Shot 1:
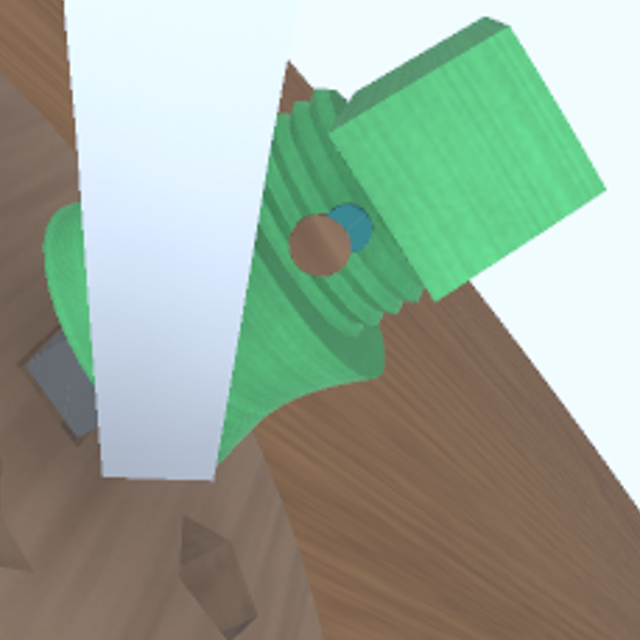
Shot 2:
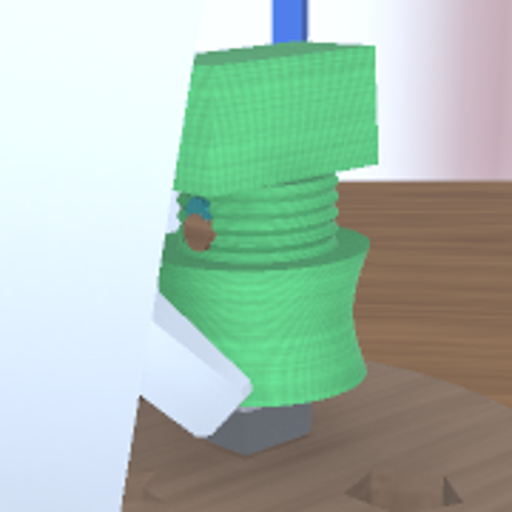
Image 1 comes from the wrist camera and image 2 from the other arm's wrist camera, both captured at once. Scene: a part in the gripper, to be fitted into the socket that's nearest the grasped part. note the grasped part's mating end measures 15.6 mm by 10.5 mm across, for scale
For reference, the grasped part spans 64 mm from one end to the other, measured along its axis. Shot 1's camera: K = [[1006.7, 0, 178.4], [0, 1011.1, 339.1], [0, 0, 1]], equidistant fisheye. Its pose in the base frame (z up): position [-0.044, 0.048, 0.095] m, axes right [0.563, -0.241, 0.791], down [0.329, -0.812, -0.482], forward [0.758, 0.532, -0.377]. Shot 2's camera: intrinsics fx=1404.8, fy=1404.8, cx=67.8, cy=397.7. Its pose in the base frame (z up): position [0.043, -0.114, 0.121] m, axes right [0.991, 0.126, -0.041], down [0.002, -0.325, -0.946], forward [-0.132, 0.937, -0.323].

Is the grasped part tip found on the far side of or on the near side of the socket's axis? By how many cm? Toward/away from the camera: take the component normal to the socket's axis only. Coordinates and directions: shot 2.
0.01 cm to the far side
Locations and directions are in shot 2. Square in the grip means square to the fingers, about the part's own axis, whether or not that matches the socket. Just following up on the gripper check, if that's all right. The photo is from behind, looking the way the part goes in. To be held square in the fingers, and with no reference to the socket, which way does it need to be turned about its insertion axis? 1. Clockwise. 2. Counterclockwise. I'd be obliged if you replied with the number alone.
2
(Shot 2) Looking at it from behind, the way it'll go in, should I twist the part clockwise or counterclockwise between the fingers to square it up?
counterclockwise
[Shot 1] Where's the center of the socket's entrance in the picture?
(71, 378)
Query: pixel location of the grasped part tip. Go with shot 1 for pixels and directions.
(72, 377)
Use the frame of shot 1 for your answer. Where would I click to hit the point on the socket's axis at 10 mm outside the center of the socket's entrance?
(134, 339)
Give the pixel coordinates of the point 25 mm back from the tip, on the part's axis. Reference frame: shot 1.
(239, 273)
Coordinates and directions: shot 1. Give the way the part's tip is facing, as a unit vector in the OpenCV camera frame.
[-0.79, 0.48, 0.38]
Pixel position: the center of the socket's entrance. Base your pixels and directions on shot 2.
(256, 437)
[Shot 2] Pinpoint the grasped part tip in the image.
(256, 436)
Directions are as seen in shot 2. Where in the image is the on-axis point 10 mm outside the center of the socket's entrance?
(256, 382)
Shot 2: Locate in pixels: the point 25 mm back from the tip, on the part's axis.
(256, 294)
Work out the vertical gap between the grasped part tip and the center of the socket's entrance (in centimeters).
0.02
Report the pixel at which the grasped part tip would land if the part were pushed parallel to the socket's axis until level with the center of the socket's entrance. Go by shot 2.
(256, 437)
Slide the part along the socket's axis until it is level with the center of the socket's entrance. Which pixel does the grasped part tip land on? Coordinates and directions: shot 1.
(71, 378)
